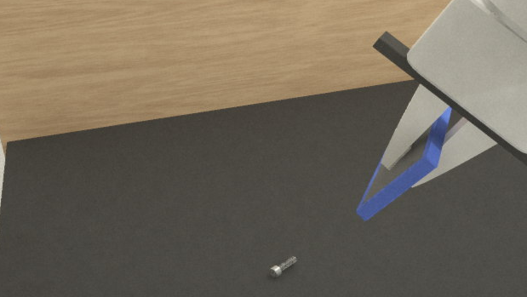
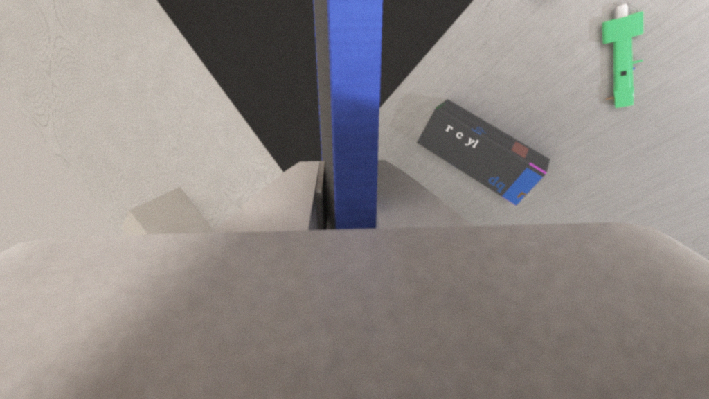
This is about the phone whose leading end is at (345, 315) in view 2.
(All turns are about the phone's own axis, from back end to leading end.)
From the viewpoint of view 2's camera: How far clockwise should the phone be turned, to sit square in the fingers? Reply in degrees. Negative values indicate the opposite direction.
6.4
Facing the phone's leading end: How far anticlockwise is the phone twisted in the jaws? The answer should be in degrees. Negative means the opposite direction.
-6.4
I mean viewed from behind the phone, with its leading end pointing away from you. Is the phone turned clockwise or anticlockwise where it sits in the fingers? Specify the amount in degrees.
anticlockwise, 6.4 deg
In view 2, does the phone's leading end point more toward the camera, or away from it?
away
